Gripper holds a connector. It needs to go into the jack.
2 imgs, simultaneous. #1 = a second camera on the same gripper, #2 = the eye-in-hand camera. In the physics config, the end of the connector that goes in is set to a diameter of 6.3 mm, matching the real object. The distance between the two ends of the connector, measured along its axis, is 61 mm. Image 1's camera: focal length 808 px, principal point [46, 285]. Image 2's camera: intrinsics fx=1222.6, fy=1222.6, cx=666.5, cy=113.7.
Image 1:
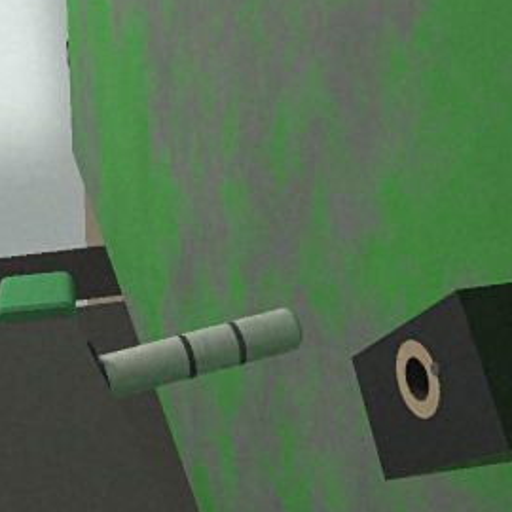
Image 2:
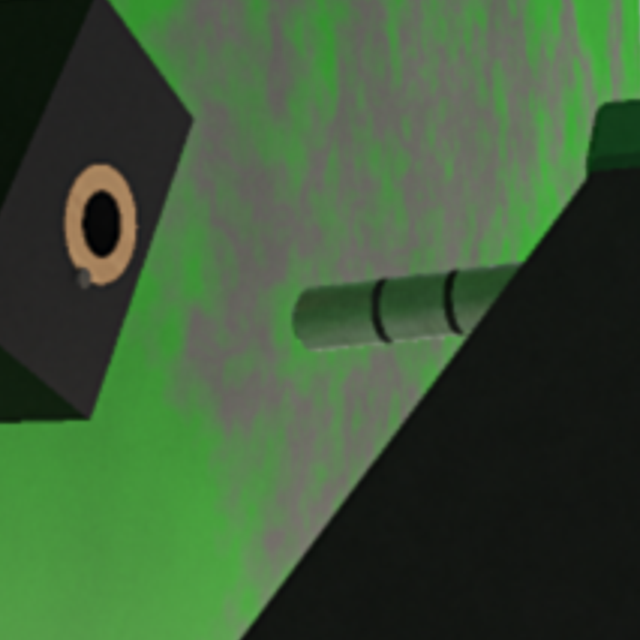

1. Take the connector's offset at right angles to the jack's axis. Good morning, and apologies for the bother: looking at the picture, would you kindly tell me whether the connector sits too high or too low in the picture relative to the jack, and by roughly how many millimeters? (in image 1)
Too high, by 9.9 mm

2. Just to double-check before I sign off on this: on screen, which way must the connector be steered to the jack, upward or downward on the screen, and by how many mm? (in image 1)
Downward, 9.9 mm

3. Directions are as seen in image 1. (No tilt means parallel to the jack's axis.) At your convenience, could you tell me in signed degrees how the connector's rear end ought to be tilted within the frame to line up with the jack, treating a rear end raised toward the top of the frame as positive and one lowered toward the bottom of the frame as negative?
+7°

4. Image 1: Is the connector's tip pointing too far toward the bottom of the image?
No

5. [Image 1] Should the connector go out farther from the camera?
Yes
